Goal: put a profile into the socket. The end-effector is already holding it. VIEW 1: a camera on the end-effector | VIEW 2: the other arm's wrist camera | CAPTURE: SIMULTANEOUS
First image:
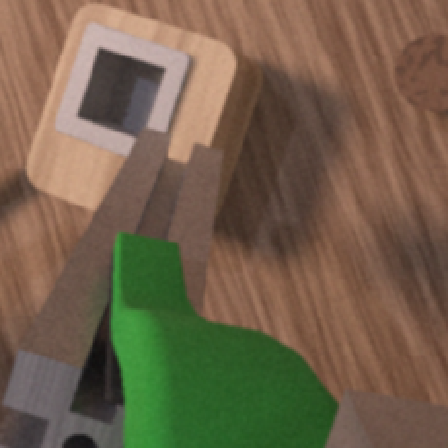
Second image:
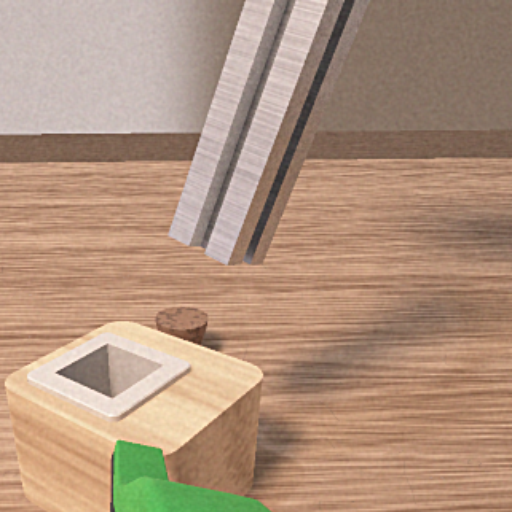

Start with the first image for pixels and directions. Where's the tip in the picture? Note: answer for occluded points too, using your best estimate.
(171, 176)
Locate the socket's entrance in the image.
(120, 93)
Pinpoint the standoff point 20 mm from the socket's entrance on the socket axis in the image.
(92, 87)
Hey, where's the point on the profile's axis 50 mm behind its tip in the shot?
(144, 257)
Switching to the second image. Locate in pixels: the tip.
(216, 250)
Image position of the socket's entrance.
(109, 368)
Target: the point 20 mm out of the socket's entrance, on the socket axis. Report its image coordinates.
(105, 303)
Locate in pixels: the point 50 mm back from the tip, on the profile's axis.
(288, 54)
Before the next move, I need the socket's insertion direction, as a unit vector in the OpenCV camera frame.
[0.00, 0.85, 0.53]
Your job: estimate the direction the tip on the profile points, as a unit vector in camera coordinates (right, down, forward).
[-0.32, 0.86, 0.41]
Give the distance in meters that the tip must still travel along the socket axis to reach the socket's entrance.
0.0286 m
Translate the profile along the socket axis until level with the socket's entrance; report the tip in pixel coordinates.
(212, 341)
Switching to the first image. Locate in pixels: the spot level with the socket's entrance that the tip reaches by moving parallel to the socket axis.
(203, 174)
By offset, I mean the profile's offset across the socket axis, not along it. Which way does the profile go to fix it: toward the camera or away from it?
Away from the camera, 26.5 mm.
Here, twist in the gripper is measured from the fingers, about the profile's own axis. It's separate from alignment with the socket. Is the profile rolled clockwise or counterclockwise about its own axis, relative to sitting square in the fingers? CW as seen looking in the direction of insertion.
Clockwise
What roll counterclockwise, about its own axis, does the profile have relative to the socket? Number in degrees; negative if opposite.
-1
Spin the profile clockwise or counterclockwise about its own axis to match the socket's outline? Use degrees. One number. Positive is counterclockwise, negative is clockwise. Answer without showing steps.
1
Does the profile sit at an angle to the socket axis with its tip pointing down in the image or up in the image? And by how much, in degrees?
Up, 15°
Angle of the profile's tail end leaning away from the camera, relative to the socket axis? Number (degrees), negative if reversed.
-13
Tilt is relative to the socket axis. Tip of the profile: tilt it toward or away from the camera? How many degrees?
Toward, 13°
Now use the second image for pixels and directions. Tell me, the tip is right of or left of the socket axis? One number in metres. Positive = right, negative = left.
0.0297
